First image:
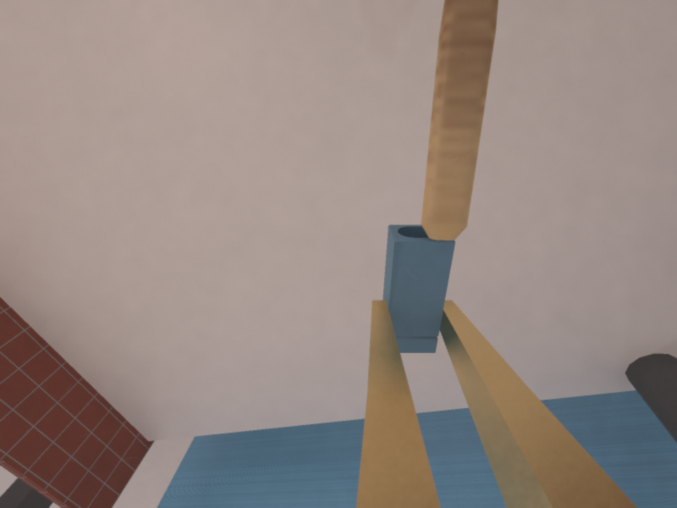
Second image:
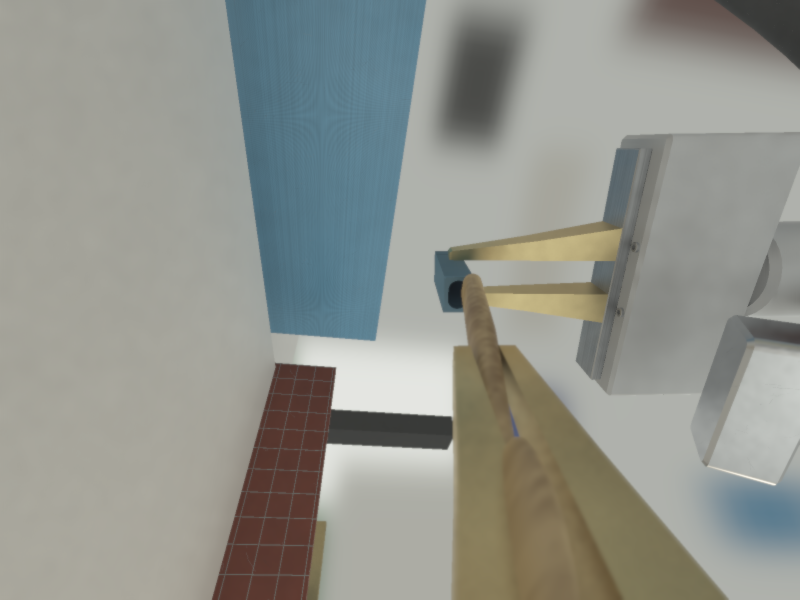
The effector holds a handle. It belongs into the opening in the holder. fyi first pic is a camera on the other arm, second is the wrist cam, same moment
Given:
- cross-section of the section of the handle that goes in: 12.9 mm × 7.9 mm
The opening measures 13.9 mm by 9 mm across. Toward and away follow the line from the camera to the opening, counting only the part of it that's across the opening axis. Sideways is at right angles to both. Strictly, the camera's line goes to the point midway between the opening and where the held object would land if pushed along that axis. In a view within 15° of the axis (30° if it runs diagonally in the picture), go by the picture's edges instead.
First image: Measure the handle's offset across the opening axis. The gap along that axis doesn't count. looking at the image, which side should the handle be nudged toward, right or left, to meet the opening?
left
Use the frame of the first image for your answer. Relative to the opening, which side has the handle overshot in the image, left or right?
Right
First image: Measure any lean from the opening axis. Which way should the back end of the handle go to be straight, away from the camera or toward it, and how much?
Toward the camera, 6.4 degrees.
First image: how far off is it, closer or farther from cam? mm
closer, 3.6 mm
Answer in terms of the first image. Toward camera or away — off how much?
3.6 mm toward the camera.
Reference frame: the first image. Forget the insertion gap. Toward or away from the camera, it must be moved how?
Away from the camera
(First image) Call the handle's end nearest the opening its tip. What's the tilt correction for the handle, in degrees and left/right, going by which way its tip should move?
1.8° left
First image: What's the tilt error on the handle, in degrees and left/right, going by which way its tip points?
1.8° right
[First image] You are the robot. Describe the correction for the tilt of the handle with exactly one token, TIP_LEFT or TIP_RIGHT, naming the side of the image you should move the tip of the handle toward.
TIP_LEFT
